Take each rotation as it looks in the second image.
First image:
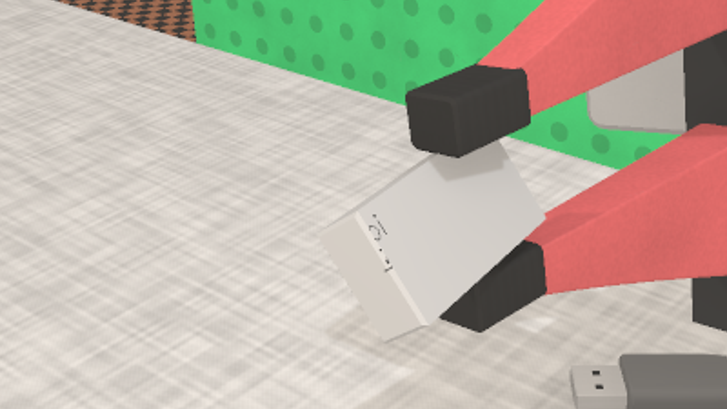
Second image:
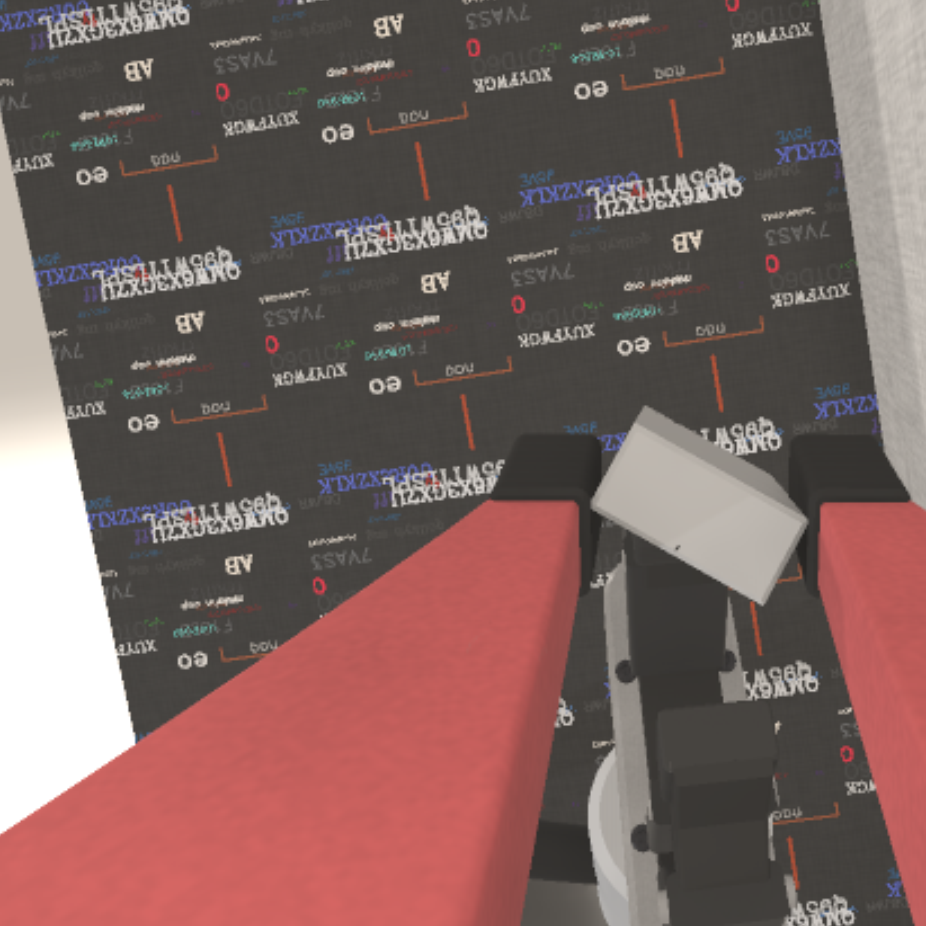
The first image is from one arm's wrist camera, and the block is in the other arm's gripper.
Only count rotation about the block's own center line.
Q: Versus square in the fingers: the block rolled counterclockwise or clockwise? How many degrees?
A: Clockwise, 29°
